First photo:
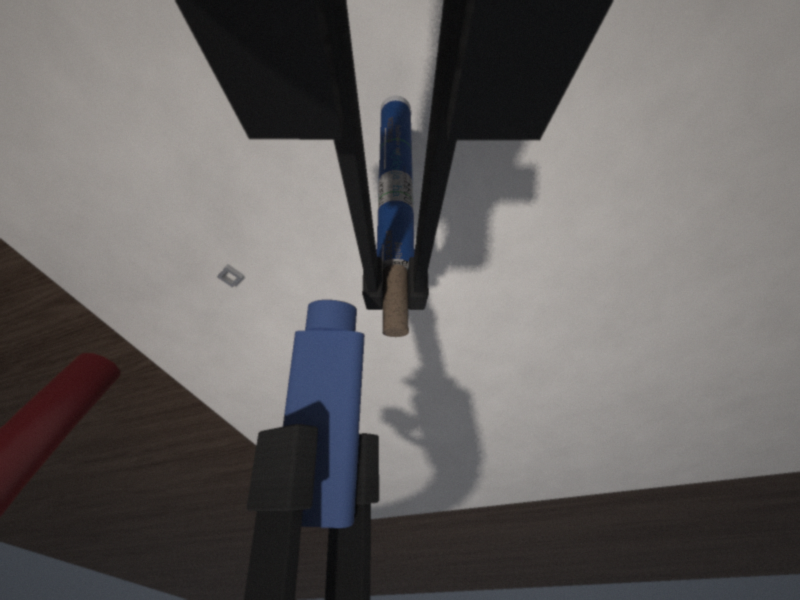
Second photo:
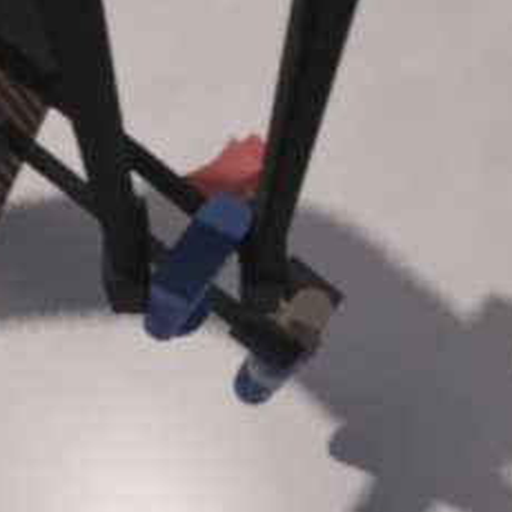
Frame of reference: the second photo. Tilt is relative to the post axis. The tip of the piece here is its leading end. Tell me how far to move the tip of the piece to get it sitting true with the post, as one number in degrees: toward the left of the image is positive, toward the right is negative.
-3.6°

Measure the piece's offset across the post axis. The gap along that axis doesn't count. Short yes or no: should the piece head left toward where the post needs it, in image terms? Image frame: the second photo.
No

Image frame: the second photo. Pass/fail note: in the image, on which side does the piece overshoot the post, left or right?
Left

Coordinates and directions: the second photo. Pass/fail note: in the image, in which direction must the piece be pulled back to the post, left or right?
Right

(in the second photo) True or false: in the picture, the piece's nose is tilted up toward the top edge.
True

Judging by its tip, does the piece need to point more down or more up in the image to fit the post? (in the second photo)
down

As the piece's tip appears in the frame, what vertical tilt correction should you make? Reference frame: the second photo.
Tip tilted down
